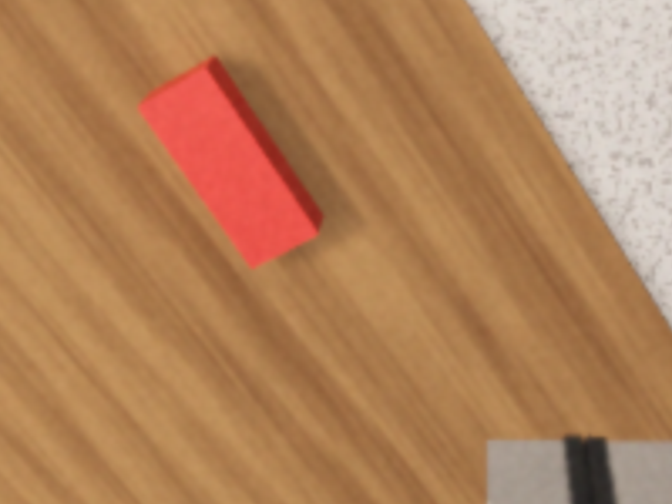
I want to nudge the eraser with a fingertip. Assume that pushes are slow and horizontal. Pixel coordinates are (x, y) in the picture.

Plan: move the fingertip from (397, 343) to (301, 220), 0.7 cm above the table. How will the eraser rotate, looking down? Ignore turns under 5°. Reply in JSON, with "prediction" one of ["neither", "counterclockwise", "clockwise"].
{"prediction": "neither"}
